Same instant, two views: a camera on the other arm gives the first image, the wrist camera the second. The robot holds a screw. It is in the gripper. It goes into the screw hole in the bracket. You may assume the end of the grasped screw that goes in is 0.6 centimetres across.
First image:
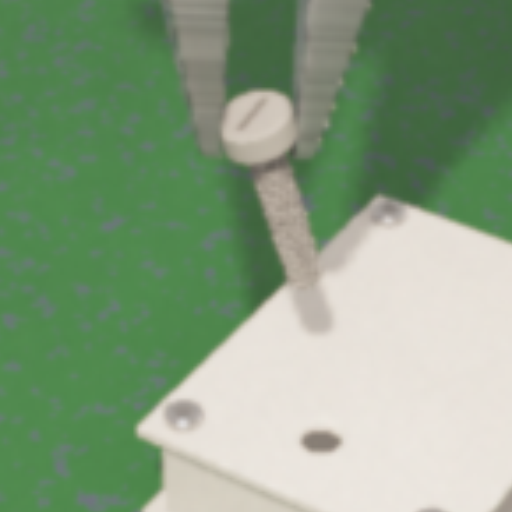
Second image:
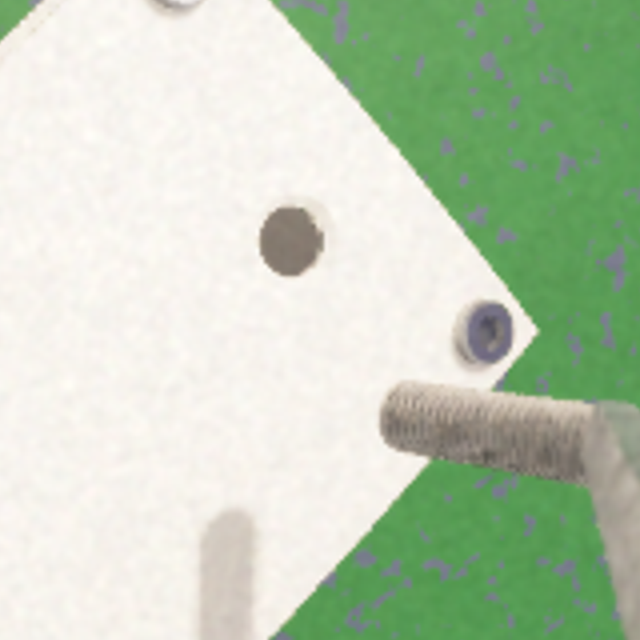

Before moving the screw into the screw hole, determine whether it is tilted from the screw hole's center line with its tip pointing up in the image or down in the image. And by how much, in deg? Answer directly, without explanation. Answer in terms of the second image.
down, 3°
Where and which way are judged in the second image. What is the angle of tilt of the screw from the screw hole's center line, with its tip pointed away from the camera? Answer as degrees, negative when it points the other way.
-15
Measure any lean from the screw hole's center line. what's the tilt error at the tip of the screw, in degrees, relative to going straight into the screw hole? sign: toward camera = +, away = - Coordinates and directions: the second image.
+15°
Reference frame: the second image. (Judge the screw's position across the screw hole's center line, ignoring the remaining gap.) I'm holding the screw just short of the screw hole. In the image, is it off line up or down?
down
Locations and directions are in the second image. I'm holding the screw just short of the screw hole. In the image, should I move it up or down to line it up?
up
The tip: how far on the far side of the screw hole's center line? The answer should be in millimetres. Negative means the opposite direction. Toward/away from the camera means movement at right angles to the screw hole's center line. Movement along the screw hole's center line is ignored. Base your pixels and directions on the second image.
1.4
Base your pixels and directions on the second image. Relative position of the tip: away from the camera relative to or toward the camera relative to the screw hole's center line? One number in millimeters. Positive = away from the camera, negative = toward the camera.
1.4
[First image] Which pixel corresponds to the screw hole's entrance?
(321, 435)
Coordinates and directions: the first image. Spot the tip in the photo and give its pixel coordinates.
(306, 277)
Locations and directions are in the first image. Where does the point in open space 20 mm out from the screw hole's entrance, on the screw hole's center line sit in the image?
(324, 339)
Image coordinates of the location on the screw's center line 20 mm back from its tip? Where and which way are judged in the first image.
(274, 180)
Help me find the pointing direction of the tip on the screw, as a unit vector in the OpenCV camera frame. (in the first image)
[0.24, 0.60, 0.76]
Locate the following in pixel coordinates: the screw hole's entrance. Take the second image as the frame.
(296, 242)
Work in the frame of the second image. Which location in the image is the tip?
(401, 415)
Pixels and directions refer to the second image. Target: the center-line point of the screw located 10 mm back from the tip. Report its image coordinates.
(492, 430)
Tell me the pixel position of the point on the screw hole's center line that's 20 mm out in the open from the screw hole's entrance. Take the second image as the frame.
(399, 245)
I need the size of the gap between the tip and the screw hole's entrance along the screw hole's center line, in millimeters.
21.6 mm
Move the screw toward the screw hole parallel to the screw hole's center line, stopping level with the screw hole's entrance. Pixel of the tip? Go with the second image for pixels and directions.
(290, 386)
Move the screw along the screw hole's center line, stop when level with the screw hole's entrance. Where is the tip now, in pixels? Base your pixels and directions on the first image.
(304, 381)
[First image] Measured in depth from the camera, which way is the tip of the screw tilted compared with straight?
Away from the camera
